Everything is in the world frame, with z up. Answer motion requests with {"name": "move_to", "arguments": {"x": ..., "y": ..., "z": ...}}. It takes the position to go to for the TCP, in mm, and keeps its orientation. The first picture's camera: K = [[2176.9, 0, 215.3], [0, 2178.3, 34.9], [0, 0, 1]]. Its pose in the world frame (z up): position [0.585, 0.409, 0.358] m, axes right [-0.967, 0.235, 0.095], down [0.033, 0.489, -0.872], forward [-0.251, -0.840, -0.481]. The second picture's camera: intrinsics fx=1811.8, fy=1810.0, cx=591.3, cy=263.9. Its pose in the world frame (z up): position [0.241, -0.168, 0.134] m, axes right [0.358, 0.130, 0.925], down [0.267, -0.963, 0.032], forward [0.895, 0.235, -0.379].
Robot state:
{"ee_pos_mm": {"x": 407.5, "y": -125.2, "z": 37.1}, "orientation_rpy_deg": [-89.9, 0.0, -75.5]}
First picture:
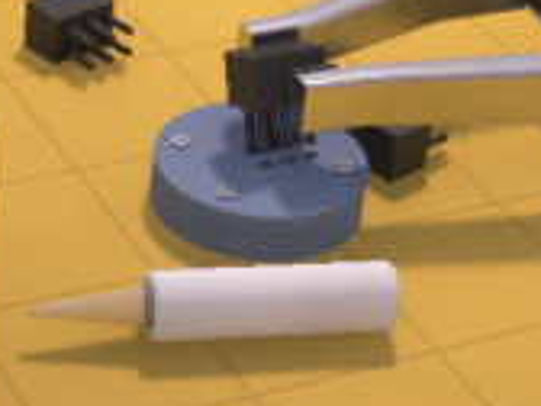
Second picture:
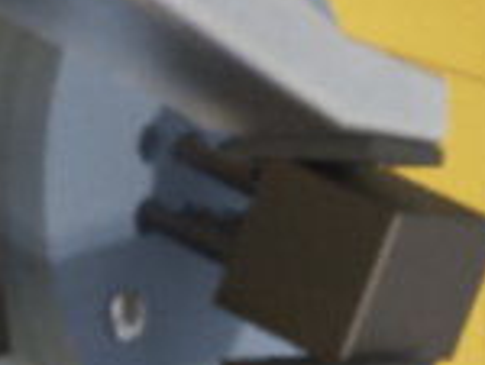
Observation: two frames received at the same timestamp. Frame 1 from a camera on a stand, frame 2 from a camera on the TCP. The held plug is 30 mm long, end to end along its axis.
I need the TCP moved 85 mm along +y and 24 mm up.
{"name": "move_to", "arguments": {"x": 407.5, "y": -40.2, "z": 61.1}}
